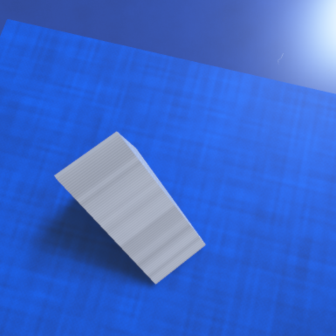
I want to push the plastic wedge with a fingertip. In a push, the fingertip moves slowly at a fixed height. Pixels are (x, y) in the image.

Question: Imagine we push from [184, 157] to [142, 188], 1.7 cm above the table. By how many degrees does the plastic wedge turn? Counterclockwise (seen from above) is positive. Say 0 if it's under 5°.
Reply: 0
